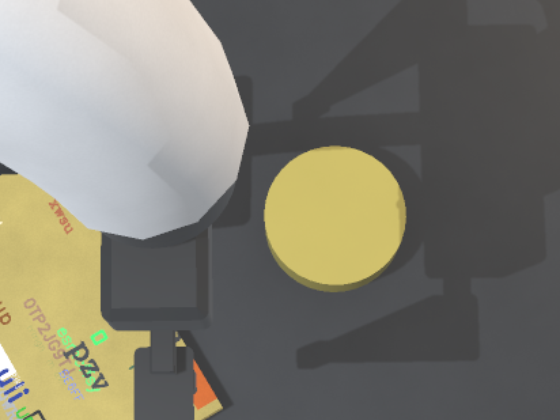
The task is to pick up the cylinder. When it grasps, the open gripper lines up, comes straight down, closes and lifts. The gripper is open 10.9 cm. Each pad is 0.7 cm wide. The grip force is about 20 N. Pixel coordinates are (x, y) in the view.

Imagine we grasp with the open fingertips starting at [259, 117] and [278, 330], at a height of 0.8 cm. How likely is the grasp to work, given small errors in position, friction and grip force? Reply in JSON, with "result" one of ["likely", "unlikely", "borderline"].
{"result": "unlikely"}
